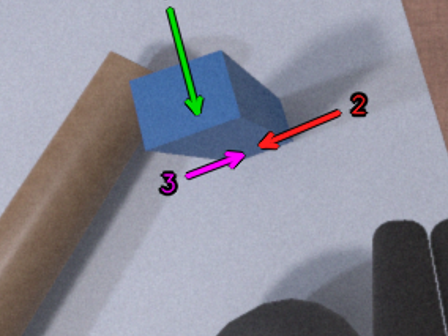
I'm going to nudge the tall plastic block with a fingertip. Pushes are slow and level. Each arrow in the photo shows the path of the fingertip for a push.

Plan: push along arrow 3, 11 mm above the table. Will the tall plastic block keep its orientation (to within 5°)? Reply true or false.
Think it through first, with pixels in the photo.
The push goes from [188, 175] to [241, 155].
In the photo, it goes mostly right.
The center of mass is at [230, 118]. Projected to the push's height, it's at [252, 127].
The push's line passes below the center of mass.
Pushing right, below the center of mass, turns it counterclockwise.
Answer: false
